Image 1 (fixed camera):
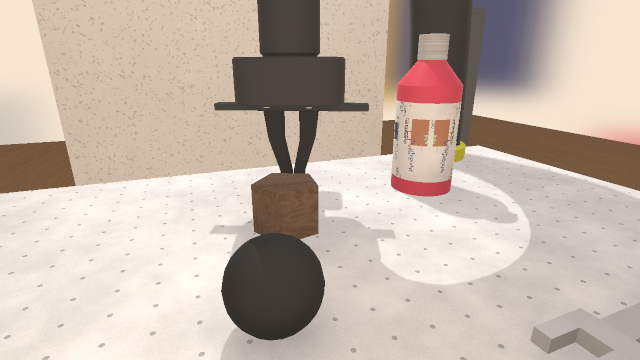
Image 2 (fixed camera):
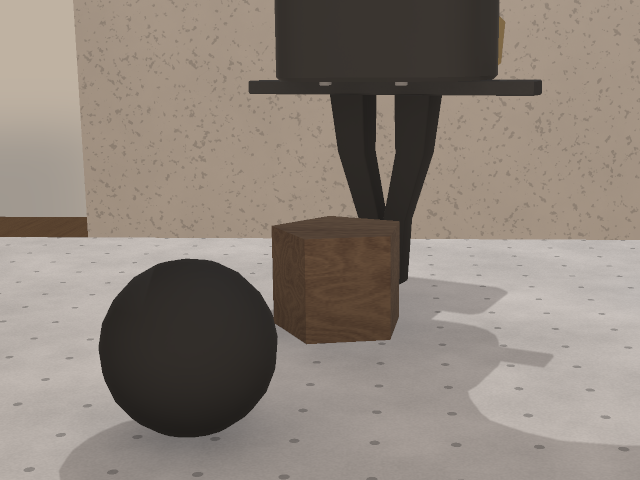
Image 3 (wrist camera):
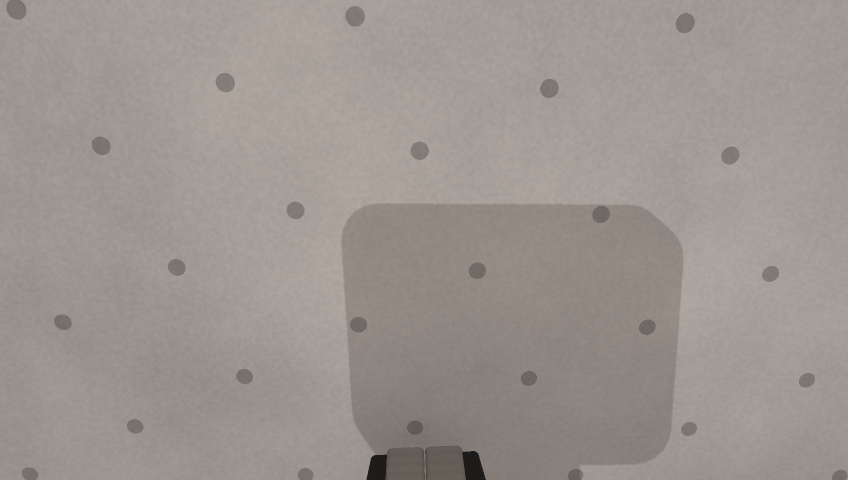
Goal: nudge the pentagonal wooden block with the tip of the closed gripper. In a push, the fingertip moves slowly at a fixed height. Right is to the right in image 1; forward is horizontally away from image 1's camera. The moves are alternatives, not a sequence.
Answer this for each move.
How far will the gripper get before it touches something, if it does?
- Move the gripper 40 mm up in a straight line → All the way
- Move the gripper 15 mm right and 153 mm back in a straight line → About 16 mm
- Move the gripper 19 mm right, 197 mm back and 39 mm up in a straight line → About 16 mm
